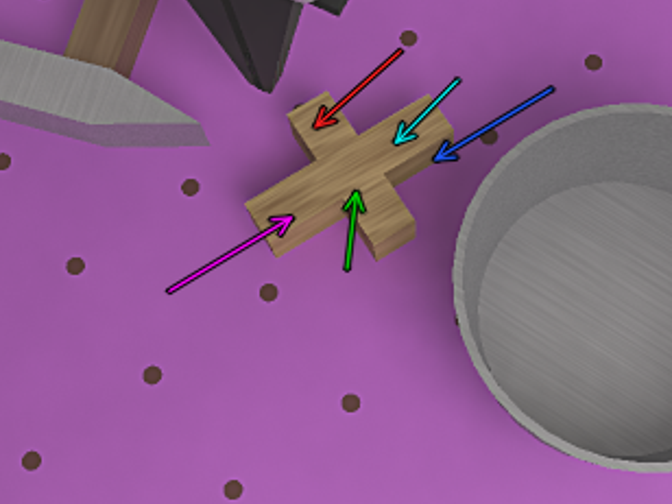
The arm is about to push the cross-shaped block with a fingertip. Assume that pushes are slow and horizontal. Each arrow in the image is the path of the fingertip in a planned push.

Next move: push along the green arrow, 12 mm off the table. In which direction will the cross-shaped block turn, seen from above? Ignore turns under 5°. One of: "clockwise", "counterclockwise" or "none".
counterclockwise
